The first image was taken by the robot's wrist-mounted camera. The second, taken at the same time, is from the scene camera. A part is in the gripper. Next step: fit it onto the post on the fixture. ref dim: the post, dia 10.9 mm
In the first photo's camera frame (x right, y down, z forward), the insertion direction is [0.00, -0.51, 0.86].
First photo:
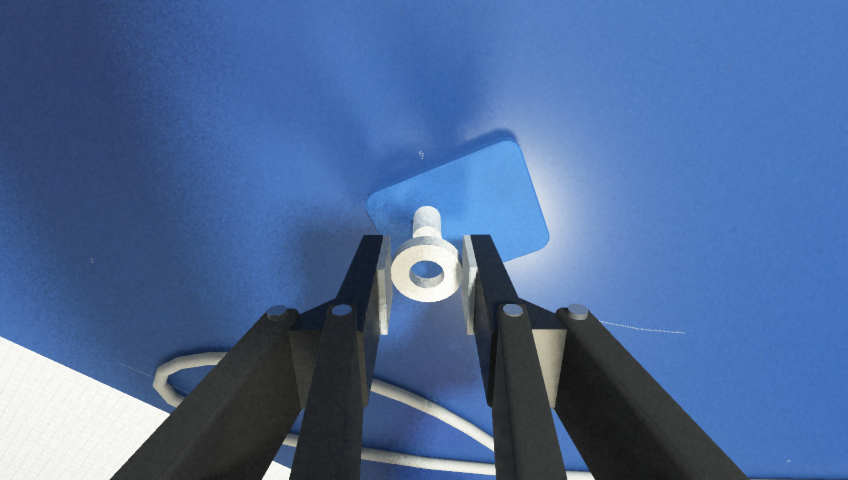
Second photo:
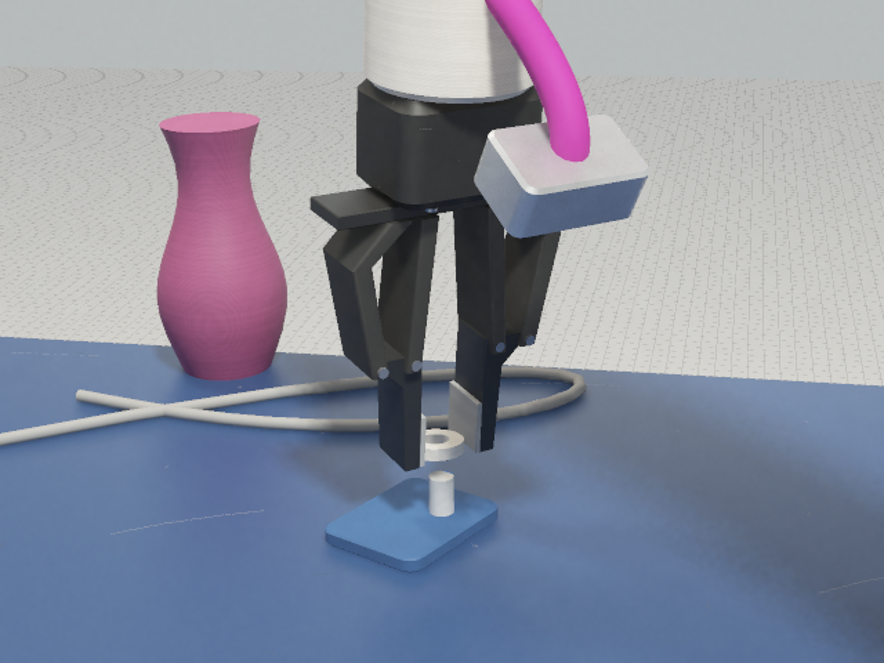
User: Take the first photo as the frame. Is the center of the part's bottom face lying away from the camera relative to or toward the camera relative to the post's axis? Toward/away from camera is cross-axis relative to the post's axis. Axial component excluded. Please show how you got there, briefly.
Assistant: The first photo: leading end at [427, 264], post at [427, 239]
The second photo: leading end at [435, 451], post at [441, 476]
Let g be the gap along the axis, d the offset away from the first photo's camera, and s the offset to the right in the first photo
s ≈ 0.0 mm
In the first photo it looks 9.1 mm out along the axis: 0.51 g + 0.86 d = 9.1
In the second photo it looks 10.7 mm out along the axis: 0.9 g + 0.38 d - 0.21 s = 10.7
Solving: g = 9.9 mm, d = 4.7 mm
=> Away

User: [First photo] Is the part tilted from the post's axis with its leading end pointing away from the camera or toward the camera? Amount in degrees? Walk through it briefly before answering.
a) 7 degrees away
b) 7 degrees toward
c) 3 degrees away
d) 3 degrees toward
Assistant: If it were straight, the part would be seen about 34° from end-on
It's seen about 37° from end-on
Its back end leans 37 - 34 = 3° away from the camera, so its leading end points toward the camera
=> d
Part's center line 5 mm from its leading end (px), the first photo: [426, 273]
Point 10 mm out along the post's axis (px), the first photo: [427, 253]
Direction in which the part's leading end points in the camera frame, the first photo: [0.05, -0.55, 0.83]
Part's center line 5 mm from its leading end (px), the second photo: [435, 440]
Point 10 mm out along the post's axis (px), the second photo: [440, 454]
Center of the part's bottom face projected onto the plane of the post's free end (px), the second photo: [435, 472]
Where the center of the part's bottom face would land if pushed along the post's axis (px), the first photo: [427, 250]
